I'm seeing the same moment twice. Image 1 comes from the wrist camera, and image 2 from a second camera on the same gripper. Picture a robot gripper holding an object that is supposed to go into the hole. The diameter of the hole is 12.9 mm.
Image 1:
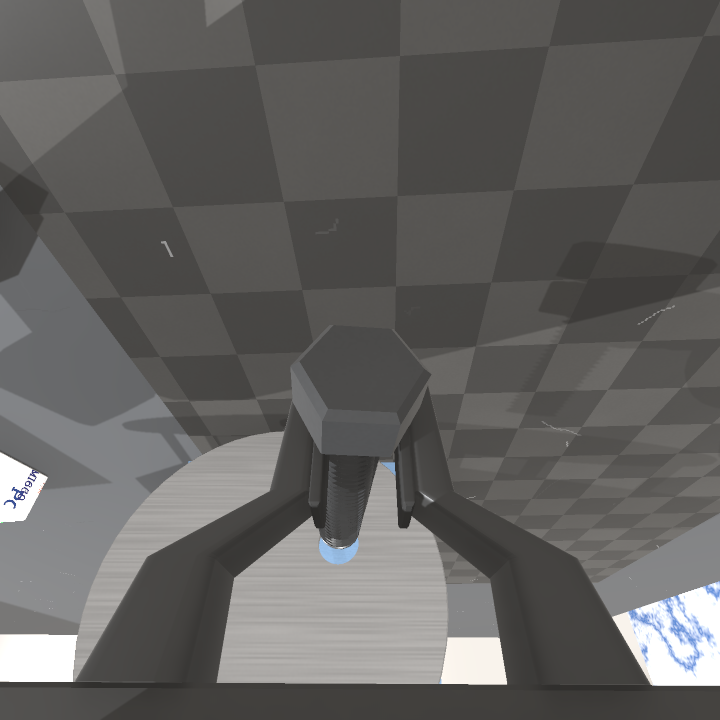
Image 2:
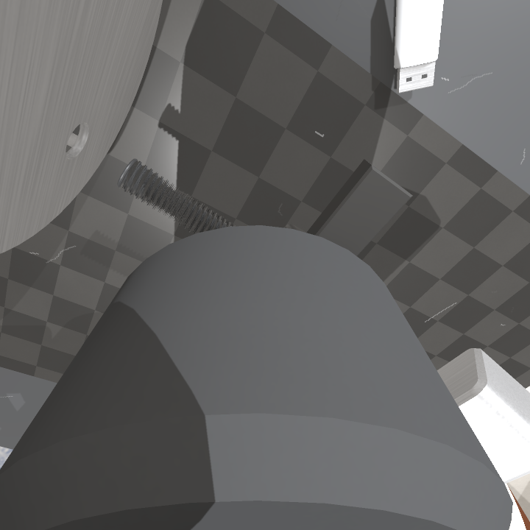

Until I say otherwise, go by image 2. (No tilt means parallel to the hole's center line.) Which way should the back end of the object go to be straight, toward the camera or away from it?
Toward the camera, by 3°.

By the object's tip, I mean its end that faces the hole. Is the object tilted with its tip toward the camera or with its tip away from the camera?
It's tilted 3° with its tip toward the camera.

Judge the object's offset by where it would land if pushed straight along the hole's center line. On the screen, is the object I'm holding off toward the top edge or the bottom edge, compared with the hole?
bottom

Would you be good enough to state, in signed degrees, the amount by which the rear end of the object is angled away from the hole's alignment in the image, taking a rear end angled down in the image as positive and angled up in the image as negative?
+5°
